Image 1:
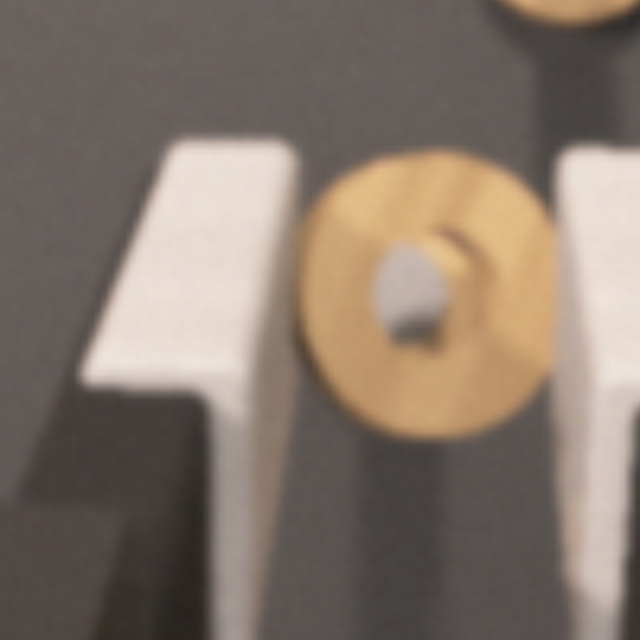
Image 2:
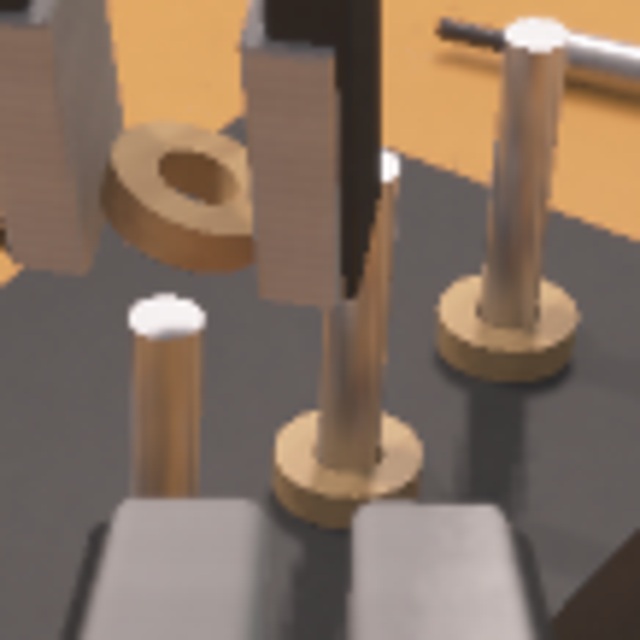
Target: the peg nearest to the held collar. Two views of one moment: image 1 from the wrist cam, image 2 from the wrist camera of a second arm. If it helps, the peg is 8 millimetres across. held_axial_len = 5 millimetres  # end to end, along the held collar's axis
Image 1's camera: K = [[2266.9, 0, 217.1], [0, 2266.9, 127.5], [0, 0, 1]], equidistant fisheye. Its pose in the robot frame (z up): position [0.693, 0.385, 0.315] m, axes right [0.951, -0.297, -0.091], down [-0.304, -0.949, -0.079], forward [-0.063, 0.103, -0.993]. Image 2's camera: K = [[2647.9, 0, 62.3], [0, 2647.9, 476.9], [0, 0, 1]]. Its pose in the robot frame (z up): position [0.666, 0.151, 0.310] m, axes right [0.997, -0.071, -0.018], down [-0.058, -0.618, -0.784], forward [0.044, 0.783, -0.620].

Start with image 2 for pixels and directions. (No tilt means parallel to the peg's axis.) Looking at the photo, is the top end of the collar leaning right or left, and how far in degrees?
Right, 18°

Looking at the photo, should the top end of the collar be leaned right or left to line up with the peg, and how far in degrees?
Left, 18°
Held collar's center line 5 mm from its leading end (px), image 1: (437, 295)
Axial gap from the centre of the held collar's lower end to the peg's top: 13 mm

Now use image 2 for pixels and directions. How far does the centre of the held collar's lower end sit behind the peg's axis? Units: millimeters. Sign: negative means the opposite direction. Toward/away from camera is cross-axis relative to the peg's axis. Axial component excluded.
0
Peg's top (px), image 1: (393, 295)
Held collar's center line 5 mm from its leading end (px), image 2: (197, 180)
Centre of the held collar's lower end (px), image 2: (181, 217)

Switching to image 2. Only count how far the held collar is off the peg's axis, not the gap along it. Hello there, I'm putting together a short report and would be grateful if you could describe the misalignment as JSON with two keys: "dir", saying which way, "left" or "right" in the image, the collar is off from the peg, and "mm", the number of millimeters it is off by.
{"dir": "right", "mm": 2}

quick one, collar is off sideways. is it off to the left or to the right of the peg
to the right
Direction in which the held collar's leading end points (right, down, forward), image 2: [-0.29, 0.71, 0.64]
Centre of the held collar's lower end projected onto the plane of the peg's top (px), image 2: (180, 320)
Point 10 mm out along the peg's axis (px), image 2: (166, 240)
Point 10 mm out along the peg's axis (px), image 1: (391, 294)
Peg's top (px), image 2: (166, 317)
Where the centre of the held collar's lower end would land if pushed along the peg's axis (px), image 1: (415, 297)
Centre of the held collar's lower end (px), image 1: (414, 296)
